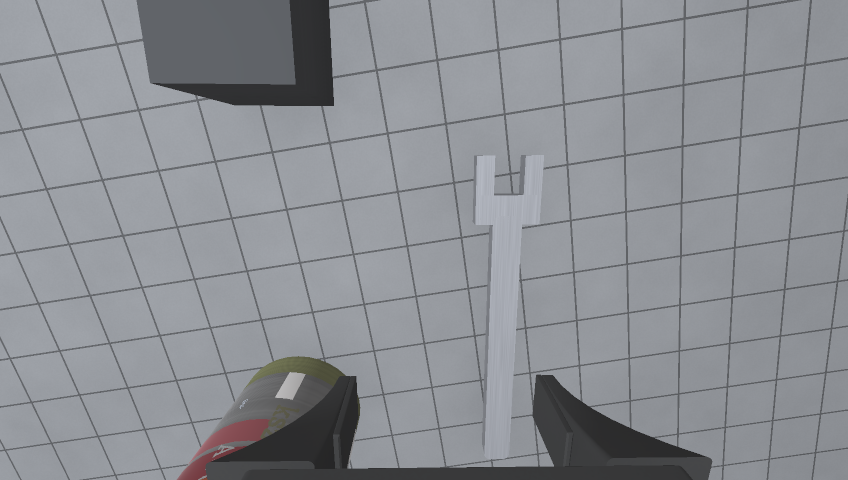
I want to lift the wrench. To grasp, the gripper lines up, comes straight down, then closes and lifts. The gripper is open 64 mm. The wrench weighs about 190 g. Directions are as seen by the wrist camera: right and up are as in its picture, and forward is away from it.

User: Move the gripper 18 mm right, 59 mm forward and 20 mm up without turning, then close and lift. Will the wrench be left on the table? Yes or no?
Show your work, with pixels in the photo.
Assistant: Open fingertips: [413, 308] and [533, 308]
Their height above the table: 5 mm
Way in: clear.
The fingers overlap it by 4 mm from their tips.
Width at the pads: 13 mm
Once gripped, the pads press on it head-on.
Weight: about 190 g
Center of mass: [501, 306], 1 mm horizontally from the middle of where it's gripped
The pads can hold that.
Answer: No

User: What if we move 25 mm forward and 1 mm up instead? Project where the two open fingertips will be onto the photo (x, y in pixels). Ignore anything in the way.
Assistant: [368, 369] and [515, 368]

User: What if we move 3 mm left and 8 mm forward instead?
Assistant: [354, 386] and [520, 385]
